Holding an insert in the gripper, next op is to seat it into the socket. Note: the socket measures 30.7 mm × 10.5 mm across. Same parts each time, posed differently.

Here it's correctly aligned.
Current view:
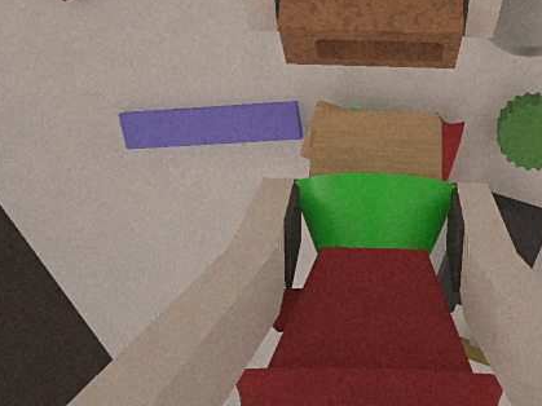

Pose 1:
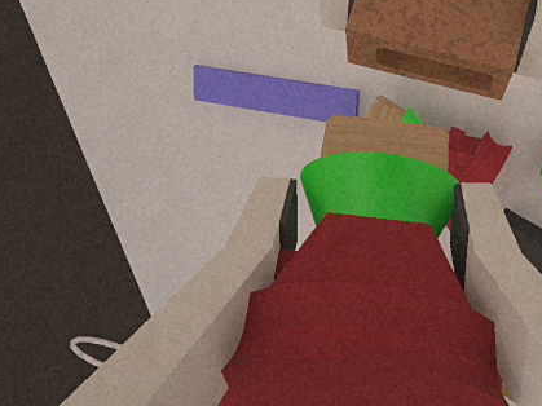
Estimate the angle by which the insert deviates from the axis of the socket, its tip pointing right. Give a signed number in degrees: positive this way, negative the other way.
-7
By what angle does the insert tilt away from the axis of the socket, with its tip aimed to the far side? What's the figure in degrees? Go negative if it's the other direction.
+25
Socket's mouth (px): [433, 69]

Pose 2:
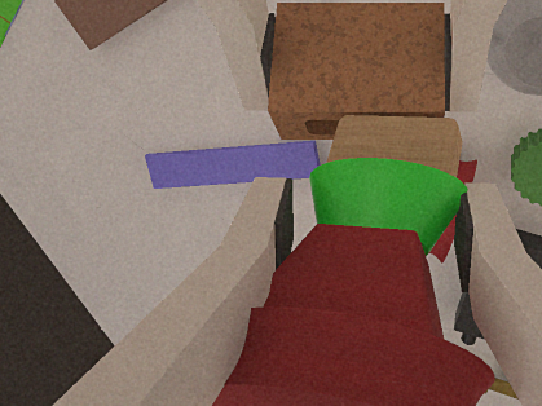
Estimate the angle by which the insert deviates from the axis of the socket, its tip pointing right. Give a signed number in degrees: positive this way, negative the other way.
+11
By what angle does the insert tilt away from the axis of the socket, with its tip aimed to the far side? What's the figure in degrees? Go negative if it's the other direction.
+15
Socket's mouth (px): [366, 127]

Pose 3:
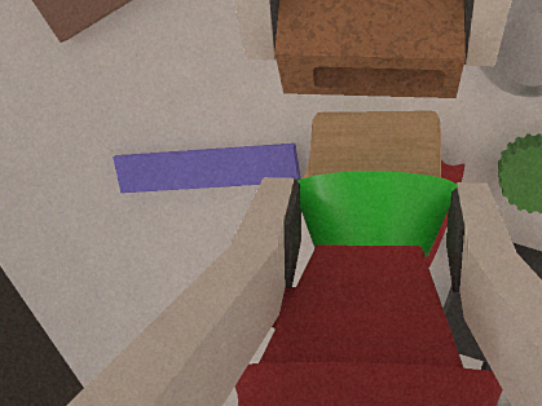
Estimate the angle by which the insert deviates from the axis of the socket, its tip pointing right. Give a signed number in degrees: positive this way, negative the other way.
+1
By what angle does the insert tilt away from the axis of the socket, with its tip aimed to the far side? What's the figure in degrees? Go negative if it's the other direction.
-2
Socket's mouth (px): [378, 79]
